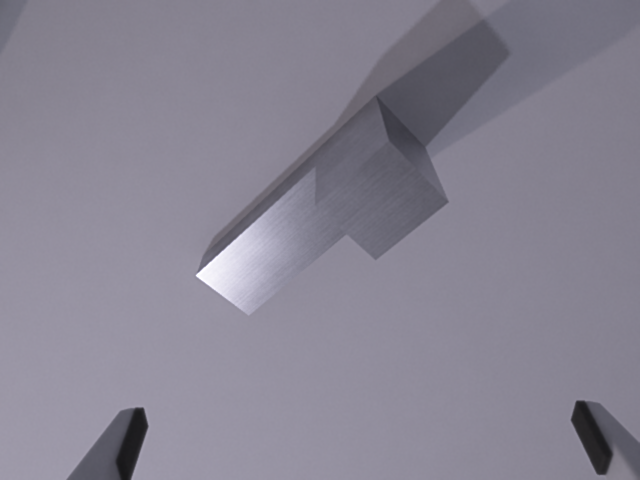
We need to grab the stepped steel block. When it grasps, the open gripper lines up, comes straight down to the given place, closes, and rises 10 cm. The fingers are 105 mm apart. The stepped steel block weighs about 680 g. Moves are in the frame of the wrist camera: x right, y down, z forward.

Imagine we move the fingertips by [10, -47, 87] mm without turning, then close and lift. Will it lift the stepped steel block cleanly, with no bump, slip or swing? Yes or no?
No
